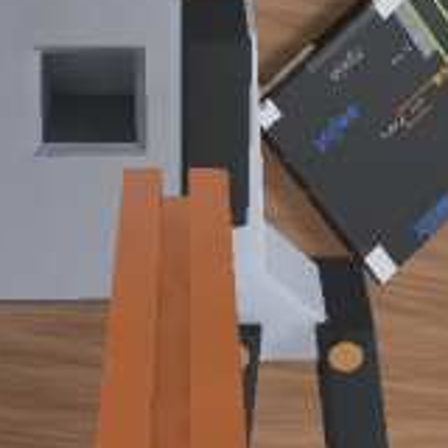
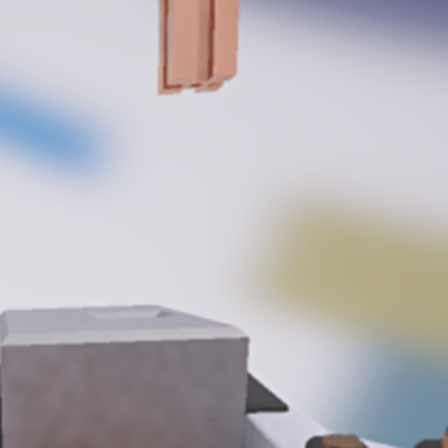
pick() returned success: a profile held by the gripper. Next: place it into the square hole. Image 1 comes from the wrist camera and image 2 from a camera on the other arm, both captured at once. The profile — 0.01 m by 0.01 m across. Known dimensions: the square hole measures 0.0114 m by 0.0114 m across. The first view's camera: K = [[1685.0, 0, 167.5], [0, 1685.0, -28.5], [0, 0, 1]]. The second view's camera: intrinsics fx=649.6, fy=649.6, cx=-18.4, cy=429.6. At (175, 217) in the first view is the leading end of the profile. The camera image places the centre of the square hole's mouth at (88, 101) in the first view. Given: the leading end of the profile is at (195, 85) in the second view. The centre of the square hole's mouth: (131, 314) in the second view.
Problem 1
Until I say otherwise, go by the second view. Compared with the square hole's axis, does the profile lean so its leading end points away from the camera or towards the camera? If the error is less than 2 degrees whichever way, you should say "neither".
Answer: neither
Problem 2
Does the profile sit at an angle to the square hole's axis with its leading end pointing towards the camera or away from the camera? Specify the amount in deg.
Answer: 0.8 degrees towards
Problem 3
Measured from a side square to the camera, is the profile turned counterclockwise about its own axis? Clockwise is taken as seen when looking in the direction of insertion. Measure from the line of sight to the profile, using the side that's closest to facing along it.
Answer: yes
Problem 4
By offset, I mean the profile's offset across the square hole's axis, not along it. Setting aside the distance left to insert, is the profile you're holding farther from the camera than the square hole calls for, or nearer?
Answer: Farther
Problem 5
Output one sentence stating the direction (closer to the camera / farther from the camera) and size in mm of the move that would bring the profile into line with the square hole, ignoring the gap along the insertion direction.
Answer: Move it 3 mm closer to the camera.
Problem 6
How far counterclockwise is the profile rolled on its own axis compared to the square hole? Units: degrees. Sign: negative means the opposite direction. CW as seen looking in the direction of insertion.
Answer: 0.0
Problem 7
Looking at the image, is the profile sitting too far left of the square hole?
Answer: No
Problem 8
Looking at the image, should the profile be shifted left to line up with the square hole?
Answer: Yes
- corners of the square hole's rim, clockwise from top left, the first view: (39, 55), (136, 55), (136, 146), (41, 146)
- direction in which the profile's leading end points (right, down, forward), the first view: [0.01, -0.23, 0.97]
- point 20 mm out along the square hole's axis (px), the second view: (134, 196)
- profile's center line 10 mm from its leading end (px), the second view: (196, 17)
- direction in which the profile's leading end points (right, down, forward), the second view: [0.06, 0.97, 0.23]
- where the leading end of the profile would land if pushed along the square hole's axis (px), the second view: (186, 312)
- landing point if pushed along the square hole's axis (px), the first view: (171, 96)
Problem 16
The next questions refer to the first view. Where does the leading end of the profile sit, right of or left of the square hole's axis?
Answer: right
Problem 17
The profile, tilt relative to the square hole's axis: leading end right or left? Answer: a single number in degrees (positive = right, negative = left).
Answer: 1.1
